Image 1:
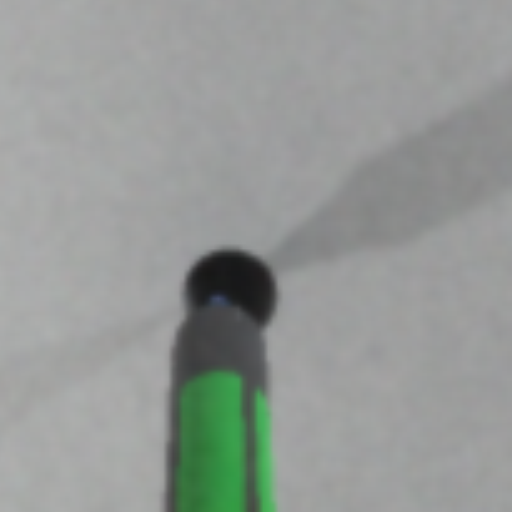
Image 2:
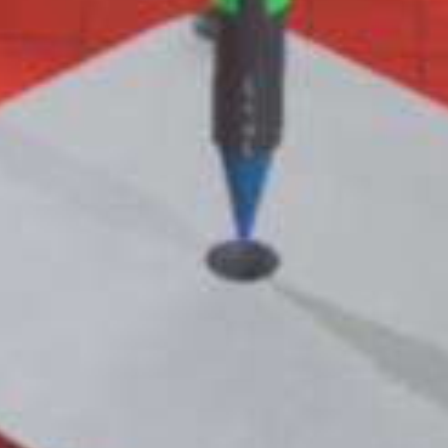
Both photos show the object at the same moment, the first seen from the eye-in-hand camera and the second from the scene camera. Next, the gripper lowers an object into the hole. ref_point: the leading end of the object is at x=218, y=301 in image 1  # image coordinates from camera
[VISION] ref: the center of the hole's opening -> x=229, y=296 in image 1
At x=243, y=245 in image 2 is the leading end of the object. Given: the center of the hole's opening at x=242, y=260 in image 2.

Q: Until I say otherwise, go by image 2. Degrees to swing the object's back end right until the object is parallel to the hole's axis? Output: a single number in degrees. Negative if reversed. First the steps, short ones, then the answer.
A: Leading end at x=243, y=245
20 mm back along its center line: x=248, y=82
If it were straight, that would be at x=250, y=82
The difference has a component of 2.2 px left
At about 9.69 px/mm, that's 2.2 / 9.69 = 0.2 mm
Its back end leans asin(0.2 / 20) = 1° that way, so its leading end points right
=> 1

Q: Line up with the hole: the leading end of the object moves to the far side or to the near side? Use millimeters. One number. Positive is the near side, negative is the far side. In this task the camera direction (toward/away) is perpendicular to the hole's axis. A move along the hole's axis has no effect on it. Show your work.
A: Image 2: leading end at x=243, y=245, hole at x=242, y=260
Image 1: leading end at x=218, y=301, hole at x=229, y=296
Let g be the gap along the axis, d the offset away from image 2's camera, and s the offset to the right in image 2
s ≈ 0.1 mm
In image 2 it looks 1.5 mm out along the axis: 0.83 g + 0.56 d = 1.5
In image 1 it looks -0.9 mm across the axis (right is positive): 0.91 d - 0.4 s = -0.9
Solving: g = 2.4 mm, d = -0.9 mm
=> -0.9

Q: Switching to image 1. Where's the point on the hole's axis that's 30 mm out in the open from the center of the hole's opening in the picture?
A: x=230, y=419

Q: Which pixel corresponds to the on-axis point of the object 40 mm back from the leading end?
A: x=219, y=470

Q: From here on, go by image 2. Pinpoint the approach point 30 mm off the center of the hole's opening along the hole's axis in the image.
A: x=252, y=14

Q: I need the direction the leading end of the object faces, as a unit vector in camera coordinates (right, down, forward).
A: [-0.03, 0.91, 0.41]

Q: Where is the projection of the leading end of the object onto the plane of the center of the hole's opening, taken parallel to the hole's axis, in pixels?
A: x=243, y=265

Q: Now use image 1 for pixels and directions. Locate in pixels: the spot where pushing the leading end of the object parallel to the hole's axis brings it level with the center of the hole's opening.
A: x=218, y=292

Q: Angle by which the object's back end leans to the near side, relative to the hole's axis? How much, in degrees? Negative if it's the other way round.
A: 1

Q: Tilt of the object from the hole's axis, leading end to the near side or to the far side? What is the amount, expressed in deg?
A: Far side, 1°
